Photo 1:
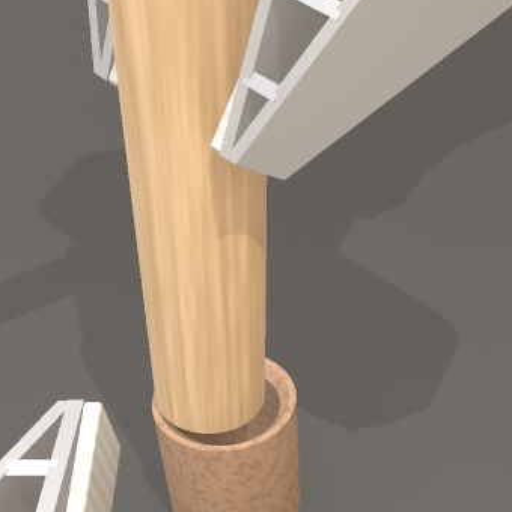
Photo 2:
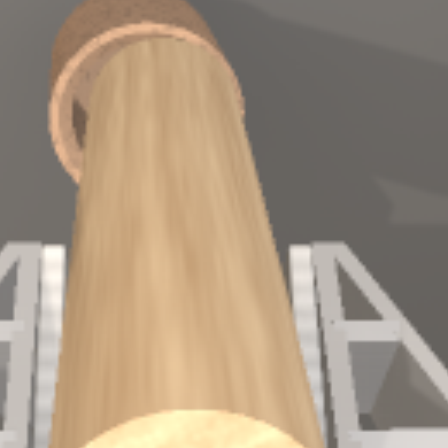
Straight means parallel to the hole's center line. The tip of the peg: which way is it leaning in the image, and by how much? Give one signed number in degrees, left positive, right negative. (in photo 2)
-4°
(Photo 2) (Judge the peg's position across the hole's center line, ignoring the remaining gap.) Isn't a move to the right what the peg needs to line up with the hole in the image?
No
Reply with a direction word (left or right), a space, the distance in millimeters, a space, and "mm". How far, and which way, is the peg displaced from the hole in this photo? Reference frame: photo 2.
right 2.7 mm
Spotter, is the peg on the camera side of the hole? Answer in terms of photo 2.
Yes
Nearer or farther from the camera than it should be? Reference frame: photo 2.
nearer
